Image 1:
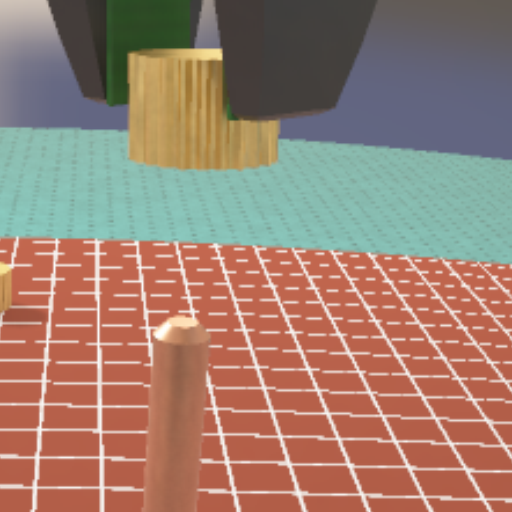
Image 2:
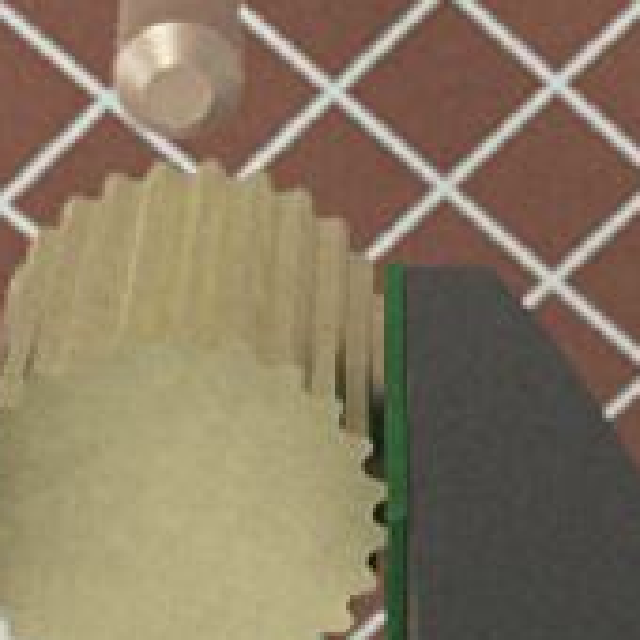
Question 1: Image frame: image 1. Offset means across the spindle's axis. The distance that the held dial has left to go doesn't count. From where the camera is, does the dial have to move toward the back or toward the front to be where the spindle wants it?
back
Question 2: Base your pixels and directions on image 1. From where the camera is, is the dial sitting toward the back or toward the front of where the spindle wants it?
front
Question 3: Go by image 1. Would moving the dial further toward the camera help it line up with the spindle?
No
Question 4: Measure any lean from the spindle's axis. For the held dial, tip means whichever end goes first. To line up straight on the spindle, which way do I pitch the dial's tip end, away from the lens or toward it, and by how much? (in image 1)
Away from the lens, 2°
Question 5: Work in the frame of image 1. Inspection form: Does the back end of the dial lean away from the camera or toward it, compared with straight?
The back end leans 2° away from the camera.
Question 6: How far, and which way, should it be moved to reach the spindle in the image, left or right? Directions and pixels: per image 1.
1 mm left
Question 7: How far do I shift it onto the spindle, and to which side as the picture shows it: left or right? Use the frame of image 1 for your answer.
1 mm to the left
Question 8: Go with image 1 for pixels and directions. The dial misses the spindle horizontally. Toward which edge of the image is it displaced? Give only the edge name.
right
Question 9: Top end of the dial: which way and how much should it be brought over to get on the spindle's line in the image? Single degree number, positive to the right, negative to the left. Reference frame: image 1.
3°
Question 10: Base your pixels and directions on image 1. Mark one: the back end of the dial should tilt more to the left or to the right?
right
